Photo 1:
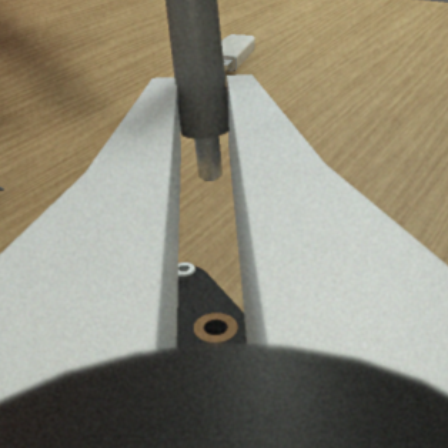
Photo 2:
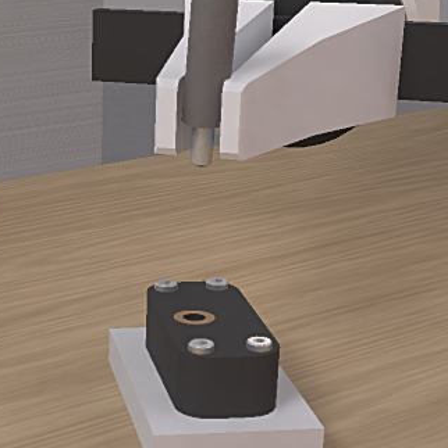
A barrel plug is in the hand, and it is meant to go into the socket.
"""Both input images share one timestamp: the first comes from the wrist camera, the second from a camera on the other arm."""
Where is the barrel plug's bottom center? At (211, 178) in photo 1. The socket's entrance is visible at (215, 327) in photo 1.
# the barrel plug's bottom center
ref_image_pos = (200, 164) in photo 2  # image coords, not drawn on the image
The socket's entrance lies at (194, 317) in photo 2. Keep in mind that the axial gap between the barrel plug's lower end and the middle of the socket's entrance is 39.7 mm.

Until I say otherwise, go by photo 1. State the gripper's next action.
Tilt the barrel plug's tail end 4° to the right and 6° toward the viewer, pivoting on its bottom. Then push it straight in.
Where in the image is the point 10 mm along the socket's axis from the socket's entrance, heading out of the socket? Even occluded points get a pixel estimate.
(214, 291)
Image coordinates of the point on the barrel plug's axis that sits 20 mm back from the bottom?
(201, 90)
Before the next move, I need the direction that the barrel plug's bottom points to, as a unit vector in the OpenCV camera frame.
[0.10, 0.97, 0.22]
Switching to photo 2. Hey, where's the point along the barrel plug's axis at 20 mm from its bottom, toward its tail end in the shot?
(207, 84)
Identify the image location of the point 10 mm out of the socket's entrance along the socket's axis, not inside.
(195, 280)
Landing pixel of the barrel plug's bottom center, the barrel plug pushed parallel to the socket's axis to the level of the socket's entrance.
(194, 317)
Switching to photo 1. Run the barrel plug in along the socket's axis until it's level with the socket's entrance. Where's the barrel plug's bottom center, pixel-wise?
(215, 327)
